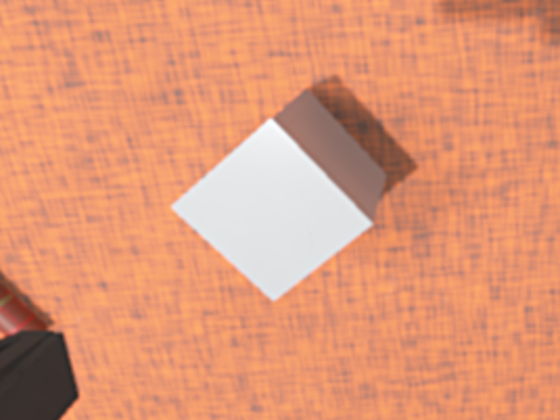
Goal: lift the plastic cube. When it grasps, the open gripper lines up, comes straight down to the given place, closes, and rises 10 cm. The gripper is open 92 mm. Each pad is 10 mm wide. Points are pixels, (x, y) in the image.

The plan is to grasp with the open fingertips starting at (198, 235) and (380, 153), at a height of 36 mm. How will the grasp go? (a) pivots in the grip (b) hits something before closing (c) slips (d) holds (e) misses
d
